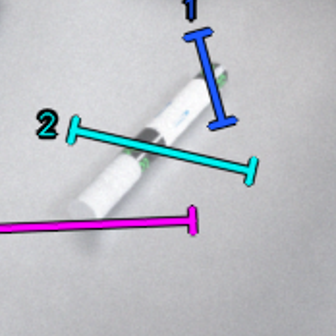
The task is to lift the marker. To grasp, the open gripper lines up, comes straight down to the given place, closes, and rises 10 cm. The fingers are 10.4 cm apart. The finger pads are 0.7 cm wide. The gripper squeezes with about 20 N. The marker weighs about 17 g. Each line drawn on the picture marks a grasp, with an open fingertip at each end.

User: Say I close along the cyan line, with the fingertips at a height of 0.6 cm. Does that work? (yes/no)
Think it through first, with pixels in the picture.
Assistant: Open fingertips: (73, 130) and (251, 171)
Way in: clear.
The fingers overlap it by 1.0 cm from their tips.
Width at the pads: 1.5 cm
Once gripped, the pads press on it head-on.
Weight: about 17 g
Center of mass: (156, 136), 0.8 cm horizontally from the middle of where it's gripped
The pads can hold that.
Answer: yes
